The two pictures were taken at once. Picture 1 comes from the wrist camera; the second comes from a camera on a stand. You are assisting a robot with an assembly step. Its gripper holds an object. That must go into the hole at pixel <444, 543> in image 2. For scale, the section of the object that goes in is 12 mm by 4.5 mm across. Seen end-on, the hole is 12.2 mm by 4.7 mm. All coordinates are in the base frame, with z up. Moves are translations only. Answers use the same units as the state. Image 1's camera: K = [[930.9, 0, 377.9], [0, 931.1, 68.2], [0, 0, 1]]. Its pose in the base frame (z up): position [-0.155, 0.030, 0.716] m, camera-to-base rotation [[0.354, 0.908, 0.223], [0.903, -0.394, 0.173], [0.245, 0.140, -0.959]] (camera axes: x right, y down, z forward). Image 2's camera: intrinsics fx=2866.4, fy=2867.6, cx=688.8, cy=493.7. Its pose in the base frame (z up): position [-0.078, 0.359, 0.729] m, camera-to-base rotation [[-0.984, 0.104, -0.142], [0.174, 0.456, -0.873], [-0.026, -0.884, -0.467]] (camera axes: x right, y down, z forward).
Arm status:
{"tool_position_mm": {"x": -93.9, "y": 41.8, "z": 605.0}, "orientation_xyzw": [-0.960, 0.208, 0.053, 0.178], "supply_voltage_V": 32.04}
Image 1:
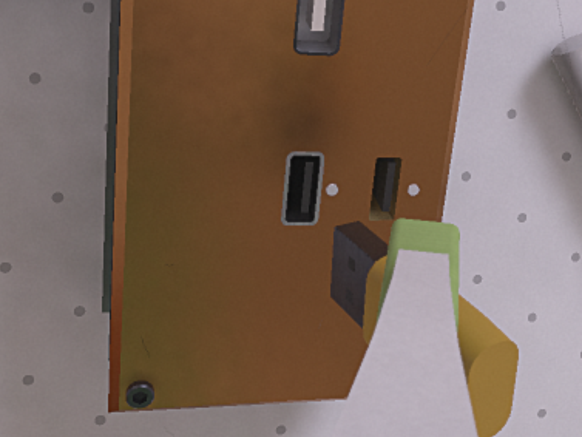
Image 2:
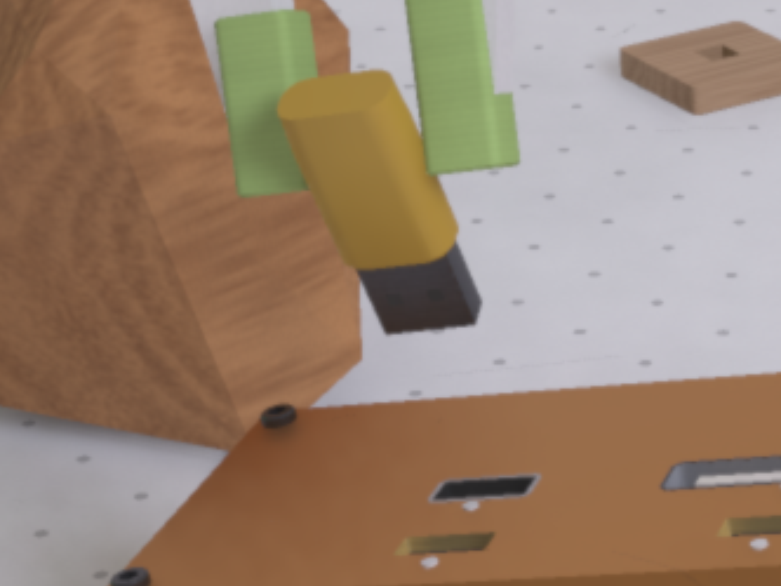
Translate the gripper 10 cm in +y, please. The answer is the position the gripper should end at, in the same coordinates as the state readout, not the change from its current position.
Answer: {"x": -93.9, "y": 141.8, "z": 605.0}
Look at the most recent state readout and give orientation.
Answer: [-0.960, 0.208, 0.053, 0.178]
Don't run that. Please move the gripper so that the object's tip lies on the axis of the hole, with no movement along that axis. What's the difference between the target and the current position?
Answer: {"x": 5.6, "y": 11.1, "z": -0.1}
